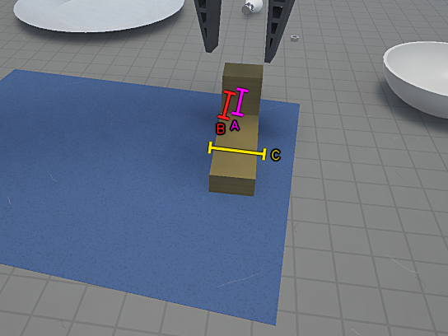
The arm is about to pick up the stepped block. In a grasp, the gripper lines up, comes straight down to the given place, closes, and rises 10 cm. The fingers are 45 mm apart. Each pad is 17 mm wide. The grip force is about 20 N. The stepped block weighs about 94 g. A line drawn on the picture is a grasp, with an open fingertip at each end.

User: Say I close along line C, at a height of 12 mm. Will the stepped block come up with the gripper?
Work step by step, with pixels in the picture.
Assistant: Open fingertips: (210, 147) and (264, 154)
Way in: clear.
The fingers overlap it by 5 mm from their tips.
Width at the pads: 35 mm
Once gripped, the pads press on it head-on.
Weight: about 94 g
Center of mass: (238, 123), 33 mm horizontally from the middle of where it's gripped
The pads can hold that.
Answer: Yes.
